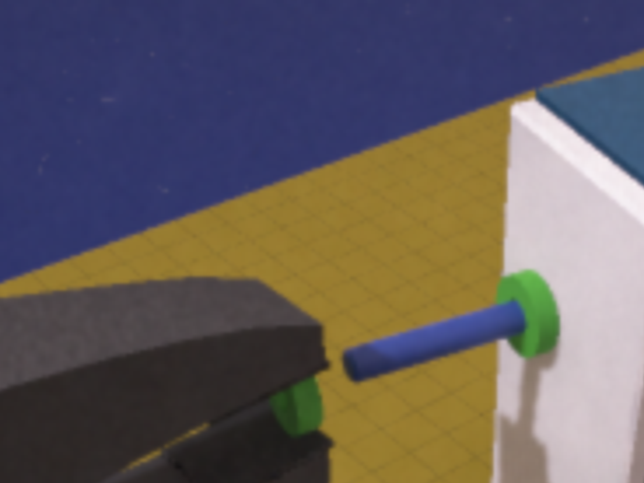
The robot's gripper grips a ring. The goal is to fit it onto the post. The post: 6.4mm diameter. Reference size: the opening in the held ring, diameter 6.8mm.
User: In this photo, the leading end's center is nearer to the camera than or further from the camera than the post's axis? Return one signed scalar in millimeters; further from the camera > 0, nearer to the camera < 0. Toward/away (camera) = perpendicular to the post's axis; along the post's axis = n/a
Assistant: 0
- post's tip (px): (347, 367)
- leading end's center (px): (304, 384)
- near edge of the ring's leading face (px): (317, 380)
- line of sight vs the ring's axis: 73°
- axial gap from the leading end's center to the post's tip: 9 mm
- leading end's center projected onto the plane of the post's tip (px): (349, 371)
